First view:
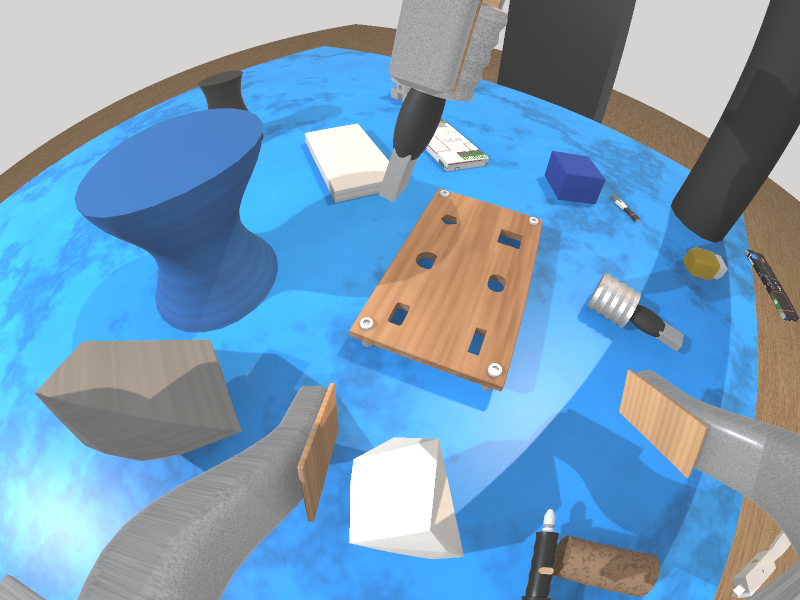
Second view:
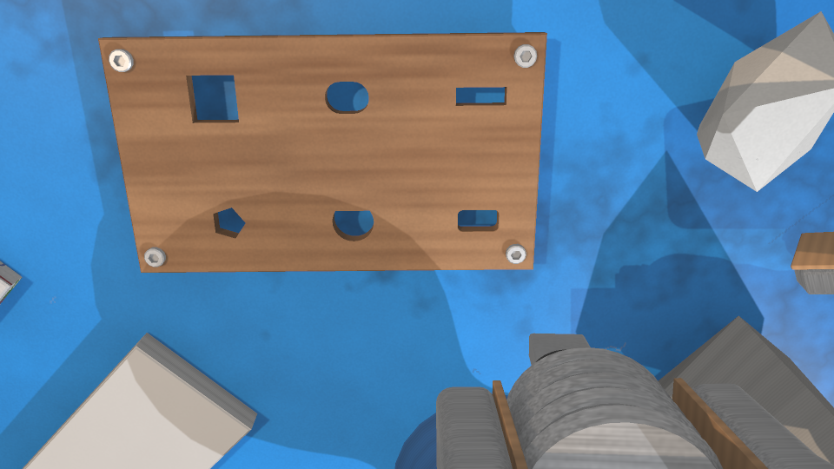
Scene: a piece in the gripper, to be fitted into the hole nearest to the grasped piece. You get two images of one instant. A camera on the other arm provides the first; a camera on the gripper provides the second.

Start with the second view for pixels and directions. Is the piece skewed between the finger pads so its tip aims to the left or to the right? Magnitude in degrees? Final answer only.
6 degrees right
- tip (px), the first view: (392, 190)
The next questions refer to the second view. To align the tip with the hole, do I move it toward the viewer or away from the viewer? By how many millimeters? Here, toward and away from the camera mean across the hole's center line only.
4 mm toward
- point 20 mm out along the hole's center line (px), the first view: (401, 281)
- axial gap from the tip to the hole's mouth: 67 mm
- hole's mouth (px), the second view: (478, 220)
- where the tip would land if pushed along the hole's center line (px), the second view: (509, 223)
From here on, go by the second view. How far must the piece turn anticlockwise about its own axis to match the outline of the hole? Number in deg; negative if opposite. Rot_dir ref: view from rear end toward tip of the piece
0
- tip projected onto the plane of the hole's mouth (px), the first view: (389, 328)
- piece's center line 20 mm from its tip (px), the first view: (414, 130)
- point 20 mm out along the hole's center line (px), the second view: (484, 247)
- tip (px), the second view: (556, 345)
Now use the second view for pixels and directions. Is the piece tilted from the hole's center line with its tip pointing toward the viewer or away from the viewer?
away
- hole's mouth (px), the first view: (399, 313)
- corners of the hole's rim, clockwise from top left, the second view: (457, 210), (499, 210), (498, 231), (457, 231)
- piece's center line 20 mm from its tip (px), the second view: (571, 383)
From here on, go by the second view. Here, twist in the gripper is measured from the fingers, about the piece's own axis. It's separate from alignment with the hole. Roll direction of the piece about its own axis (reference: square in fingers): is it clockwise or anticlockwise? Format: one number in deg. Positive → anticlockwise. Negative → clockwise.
0
